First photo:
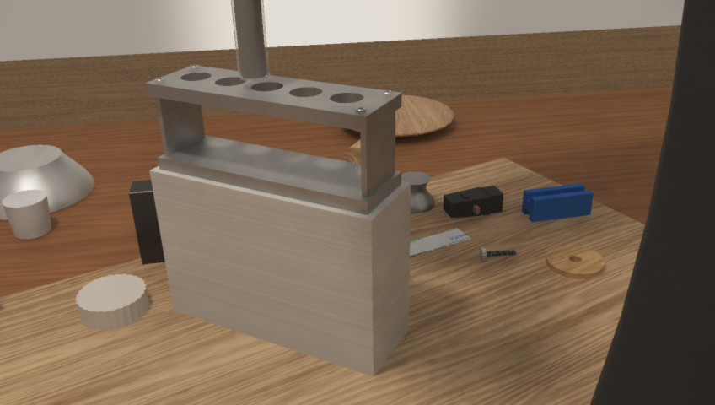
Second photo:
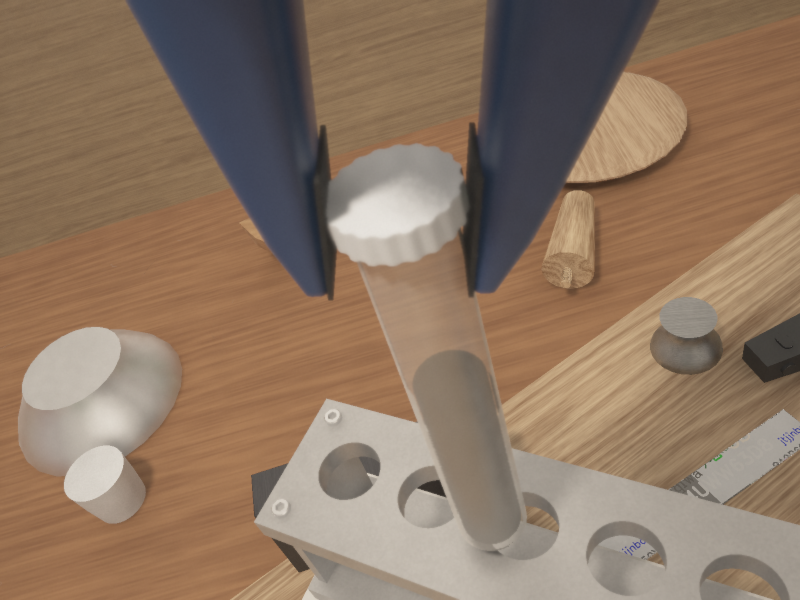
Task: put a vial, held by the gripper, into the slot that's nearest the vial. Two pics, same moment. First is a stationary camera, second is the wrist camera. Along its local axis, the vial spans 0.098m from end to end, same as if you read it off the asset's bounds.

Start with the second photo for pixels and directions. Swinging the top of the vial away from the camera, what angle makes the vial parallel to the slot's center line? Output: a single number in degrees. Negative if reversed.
0
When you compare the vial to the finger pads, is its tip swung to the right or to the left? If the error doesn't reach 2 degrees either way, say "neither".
Right
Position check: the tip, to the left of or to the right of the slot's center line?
Left
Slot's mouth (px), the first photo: (267, 86)
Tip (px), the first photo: (254, 77)
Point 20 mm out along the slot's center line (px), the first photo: (264, 48)
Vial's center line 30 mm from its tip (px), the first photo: (248, 18)
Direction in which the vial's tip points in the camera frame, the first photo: [0.02, 0.90, 0.44]
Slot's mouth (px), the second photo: (522, 524)
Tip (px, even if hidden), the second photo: (492, 519)
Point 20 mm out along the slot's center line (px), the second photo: (511, 482)
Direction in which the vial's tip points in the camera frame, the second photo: [0.23, 0.67, 0.70]
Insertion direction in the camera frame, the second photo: [0.23, 0.67, 0.70]
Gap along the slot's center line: 5.2 mm
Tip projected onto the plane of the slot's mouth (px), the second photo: (495, 529)
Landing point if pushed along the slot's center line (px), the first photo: (255, 86)
